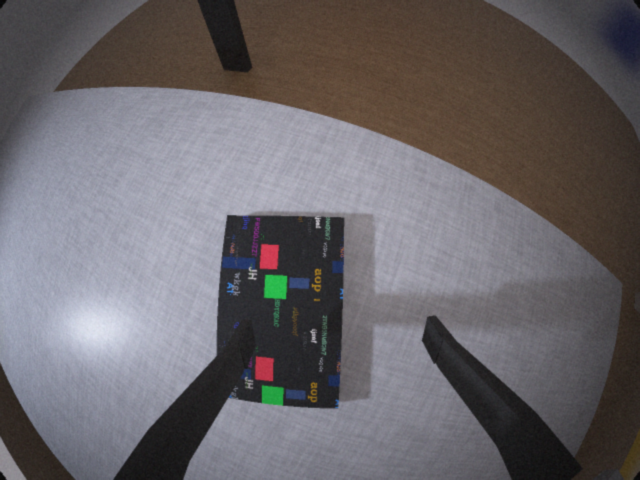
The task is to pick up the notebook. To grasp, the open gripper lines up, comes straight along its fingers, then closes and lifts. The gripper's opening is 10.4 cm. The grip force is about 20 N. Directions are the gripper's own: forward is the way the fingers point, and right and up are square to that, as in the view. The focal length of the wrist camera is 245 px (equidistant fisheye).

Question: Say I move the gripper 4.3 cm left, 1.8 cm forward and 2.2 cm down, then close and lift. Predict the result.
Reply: It's held firmly, and lifts cleanly.

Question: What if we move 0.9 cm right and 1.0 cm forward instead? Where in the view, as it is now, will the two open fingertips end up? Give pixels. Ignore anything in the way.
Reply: (270, 323) and (430, 318)
